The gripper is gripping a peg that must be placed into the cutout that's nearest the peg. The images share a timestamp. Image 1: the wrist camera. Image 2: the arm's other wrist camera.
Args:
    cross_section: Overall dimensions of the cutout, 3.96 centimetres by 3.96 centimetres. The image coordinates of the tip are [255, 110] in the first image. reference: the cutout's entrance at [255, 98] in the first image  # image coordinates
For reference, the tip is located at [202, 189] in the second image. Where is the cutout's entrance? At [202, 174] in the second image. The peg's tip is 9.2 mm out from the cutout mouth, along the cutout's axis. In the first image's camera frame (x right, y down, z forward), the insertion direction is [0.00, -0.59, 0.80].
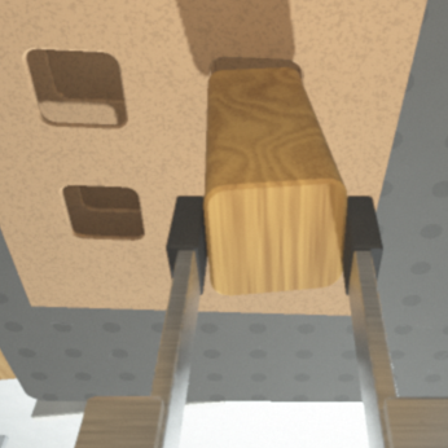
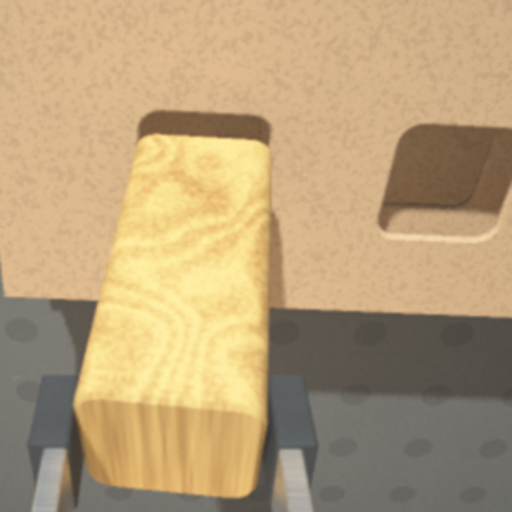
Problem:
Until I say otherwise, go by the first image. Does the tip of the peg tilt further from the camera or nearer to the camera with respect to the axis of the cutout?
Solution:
further
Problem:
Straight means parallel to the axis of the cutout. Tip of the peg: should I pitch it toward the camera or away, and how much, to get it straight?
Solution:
Toward, 11°
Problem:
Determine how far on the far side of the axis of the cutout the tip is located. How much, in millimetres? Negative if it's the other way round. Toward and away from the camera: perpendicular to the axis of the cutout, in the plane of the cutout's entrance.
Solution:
0.0
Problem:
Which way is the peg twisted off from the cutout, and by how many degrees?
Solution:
Counterclockwise, 3°
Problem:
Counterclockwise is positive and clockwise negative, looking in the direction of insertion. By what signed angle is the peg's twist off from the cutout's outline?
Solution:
+3°
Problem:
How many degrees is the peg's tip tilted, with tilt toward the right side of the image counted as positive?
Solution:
-5°
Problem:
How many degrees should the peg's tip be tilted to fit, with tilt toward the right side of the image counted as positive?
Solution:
5°
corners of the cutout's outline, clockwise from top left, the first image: [210, 57], [303, 62], [296, 134], [212, 131]
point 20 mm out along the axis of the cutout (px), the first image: [253, 125]
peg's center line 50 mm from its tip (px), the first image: [265, 171]
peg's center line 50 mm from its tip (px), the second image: [186, 317]
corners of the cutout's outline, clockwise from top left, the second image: [140, 111], [273, 118], [257, 230], [137, 225]
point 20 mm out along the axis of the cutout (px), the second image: [204, 208]
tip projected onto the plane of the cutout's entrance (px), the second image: [201, 174]
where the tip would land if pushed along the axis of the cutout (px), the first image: [255, 98]
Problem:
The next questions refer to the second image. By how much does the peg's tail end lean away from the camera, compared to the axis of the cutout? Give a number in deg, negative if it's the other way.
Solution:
10
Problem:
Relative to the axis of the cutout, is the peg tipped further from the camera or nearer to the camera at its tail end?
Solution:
further
